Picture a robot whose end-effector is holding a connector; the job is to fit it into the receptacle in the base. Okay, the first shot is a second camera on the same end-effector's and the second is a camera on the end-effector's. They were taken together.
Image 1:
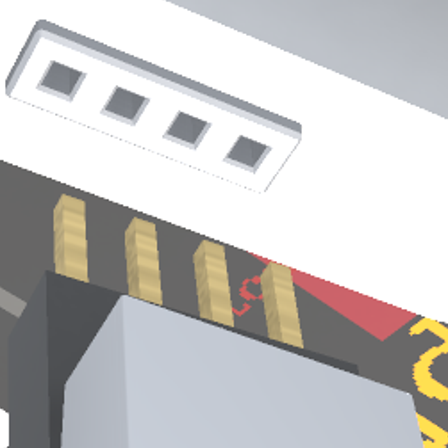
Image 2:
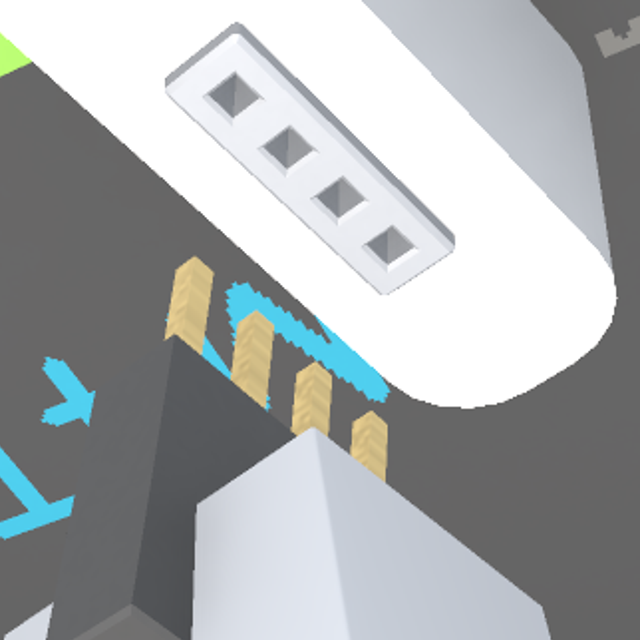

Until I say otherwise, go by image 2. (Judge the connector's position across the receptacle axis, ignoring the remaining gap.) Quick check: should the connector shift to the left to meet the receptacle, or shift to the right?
It should shift to the right.

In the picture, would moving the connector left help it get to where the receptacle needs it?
No

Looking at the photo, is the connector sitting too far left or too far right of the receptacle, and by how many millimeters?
Too far left, 1.5 mm

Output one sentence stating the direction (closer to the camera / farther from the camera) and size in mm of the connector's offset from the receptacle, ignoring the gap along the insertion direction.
The connector is 1.3 mm farther from the camera.

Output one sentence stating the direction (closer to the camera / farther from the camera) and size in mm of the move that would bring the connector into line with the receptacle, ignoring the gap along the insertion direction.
Move it 1.3 mm closer to the camera.

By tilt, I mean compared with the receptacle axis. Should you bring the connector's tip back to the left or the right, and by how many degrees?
The left, 2°
